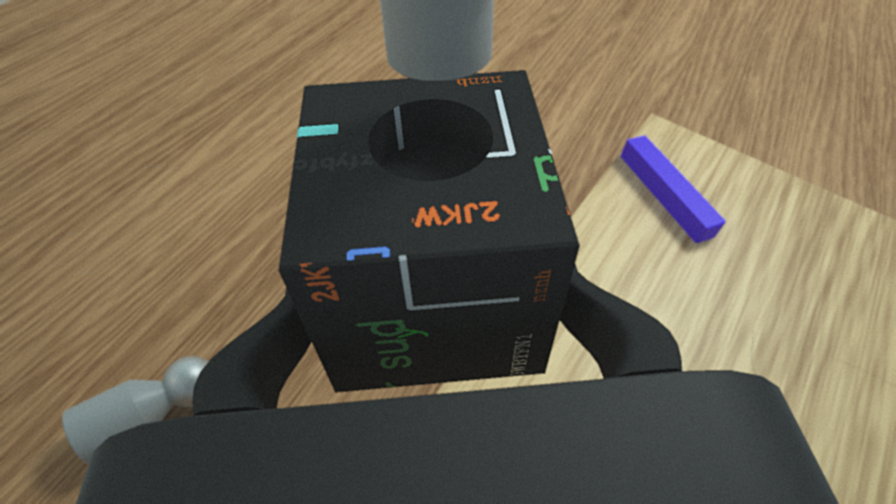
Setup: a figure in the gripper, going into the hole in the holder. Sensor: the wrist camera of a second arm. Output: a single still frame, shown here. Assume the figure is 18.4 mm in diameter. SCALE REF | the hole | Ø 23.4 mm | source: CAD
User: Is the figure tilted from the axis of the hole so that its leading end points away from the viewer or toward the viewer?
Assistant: toward
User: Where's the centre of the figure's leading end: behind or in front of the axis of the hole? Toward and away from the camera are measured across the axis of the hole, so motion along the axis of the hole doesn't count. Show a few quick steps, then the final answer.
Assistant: Leading end at [439, 56], hole at [430, 137]
Gap along the axis ≈ 12.6 mm
Pushed straight in, it lands at [441, 115]
Its miss has a component of 20.7 px away from the viewer
Scale that way ≈ 3.35 px/mm
Offset = 20.7 / 3.35 = 6.2 mm
=> behind
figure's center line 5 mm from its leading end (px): [438, 28]
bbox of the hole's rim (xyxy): [368, 99, 493, 180]
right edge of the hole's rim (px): [493, 133]
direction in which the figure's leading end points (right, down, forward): [0.03, 0.68, 0.73]
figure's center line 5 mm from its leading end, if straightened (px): [438, 29]
